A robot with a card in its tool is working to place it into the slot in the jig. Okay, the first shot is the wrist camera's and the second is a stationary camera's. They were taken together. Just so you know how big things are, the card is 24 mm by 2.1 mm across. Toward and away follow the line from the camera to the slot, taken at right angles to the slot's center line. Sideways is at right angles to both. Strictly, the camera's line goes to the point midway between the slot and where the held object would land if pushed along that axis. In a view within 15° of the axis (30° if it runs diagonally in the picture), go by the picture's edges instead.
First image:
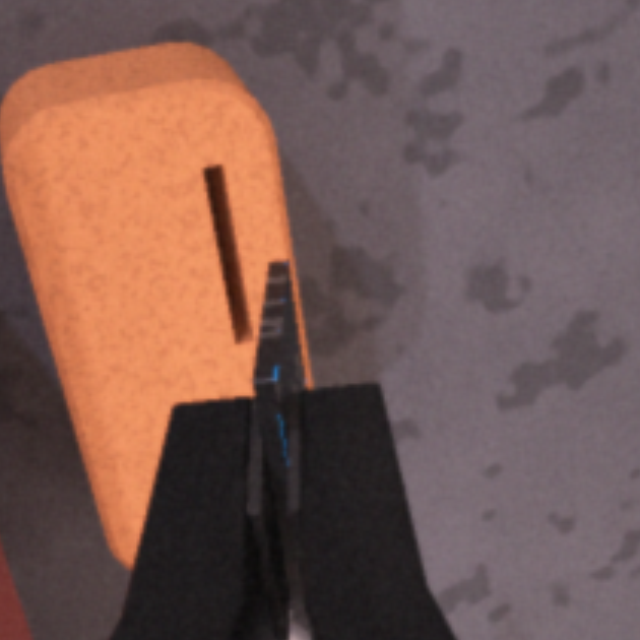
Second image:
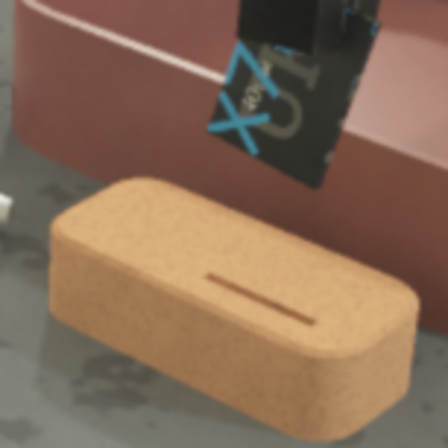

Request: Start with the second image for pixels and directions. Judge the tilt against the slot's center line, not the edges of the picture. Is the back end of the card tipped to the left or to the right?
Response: right
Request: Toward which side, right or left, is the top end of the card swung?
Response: right
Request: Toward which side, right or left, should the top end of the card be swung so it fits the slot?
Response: left
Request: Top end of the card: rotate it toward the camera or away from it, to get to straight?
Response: Toward
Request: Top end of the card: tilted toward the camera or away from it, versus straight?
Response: Away
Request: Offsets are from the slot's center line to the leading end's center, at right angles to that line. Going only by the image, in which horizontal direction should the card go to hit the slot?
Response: Rightward
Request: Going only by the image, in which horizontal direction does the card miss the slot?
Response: Leftward
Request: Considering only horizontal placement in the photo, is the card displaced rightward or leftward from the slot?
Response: It's displaced leftward.
